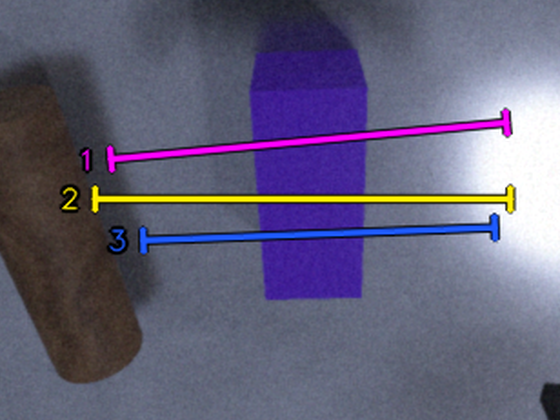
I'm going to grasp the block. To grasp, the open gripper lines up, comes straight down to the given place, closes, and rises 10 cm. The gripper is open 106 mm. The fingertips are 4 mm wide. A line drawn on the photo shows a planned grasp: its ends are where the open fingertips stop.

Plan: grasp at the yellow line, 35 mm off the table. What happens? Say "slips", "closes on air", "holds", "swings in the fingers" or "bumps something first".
closes on air
